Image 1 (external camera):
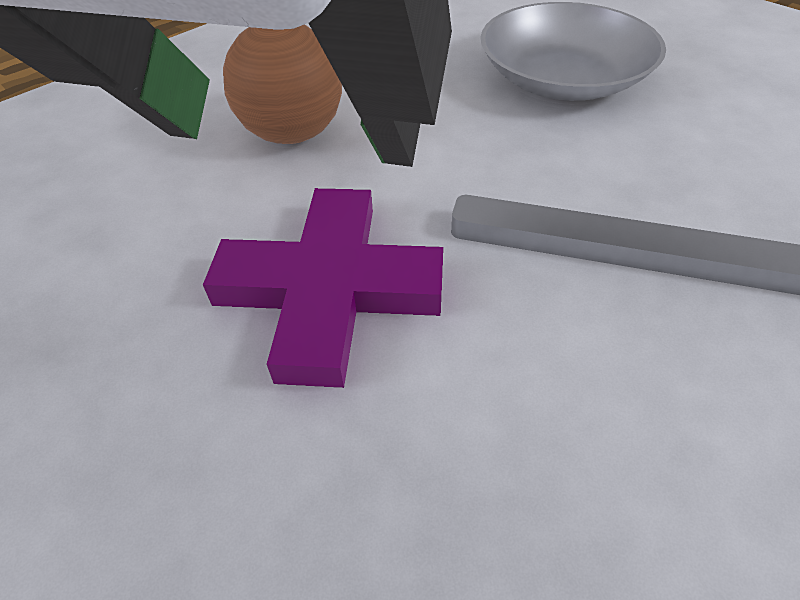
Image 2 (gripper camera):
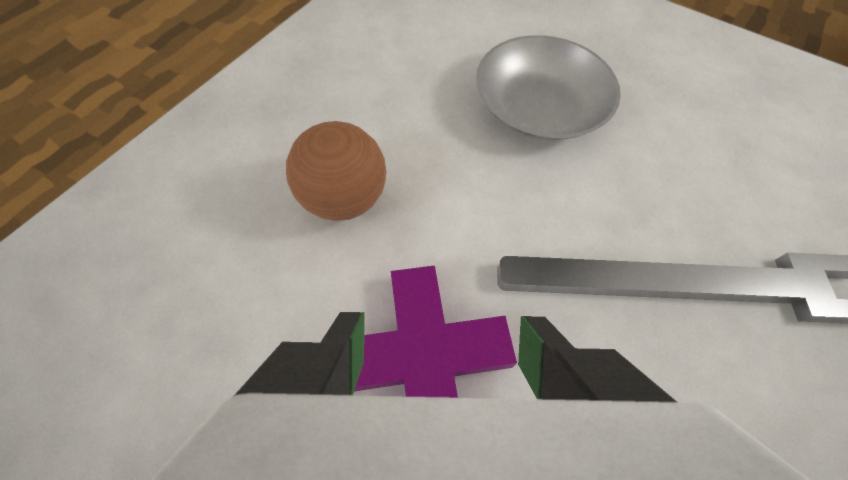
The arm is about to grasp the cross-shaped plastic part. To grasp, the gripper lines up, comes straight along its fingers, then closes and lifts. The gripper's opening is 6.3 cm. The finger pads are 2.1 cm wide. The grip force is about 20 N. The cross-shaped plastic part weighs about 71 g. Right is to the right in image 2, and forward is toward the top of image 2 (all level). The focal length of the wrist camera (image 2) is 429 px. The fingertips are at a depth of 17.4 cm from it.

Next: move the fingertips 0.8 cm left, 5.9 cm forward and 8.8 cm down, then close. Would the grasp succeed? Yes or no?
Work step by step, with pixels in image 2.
Open fingertips: [371, 283] and [468, 286]
Their height above the table: 1.1 cm
Way in: clear.
The fingers overlap it by 1.2 cm from their tips.
Width at the pads: 3.1 cm
Once gripped, the pads press on it about 5° from head-on.
Weight: about 71 g
Center of mass: [424, 353]
The pads can hold that.
Answer: Yes
